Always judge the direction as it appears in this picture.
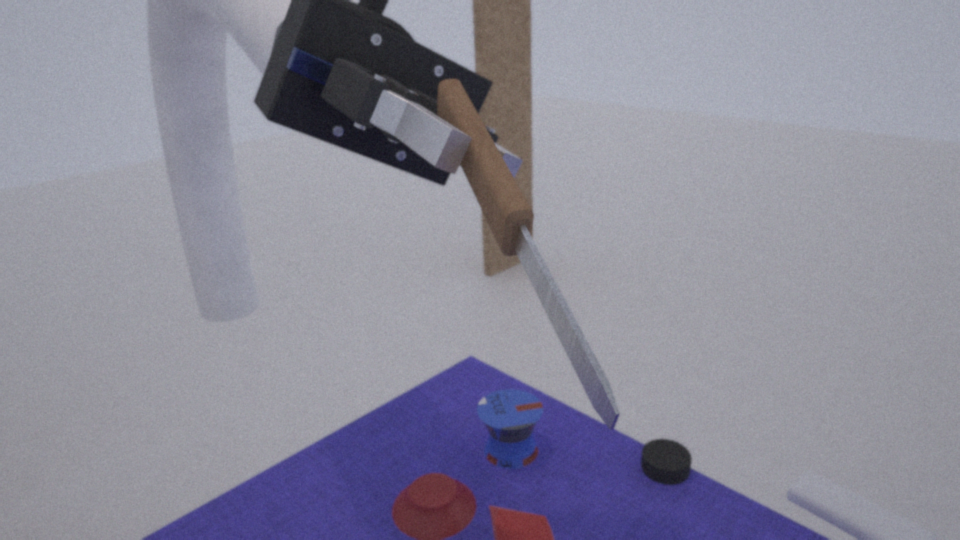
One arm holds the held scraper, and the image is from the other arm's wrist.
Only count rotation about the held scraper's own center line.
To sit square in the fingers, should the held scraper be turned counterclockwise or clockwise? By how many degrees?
31° clockwise
